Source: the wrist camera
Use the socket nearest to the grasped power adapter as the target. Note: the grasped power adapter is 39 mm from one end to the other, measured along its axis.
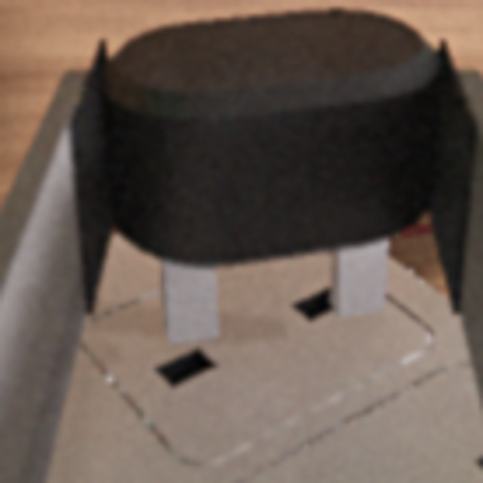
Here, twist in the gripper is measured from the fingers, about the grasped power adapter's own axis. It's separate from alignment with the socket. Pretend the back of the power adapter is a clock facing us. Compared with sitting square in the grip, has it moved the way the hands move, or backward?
It has moved backward, 13°.
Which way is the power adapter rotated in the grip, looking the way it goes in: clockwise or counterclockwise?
counterclockwise
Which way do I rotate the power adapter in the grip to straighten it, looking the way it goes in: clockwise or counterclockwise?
clockwise
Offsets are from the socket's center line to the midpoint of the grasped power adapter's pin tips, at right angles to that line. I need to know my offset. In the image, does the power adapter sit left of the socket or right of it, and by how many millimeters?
Right of it, 3 mm
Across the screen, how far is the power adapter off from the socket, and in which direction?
3 mm to the right
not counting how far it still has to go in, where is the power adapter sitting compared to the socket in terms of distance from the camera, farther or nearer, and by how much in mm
nearer, 4 mm
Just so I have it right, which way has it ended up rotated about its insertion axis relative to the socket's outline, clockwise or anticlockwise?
Clockwise
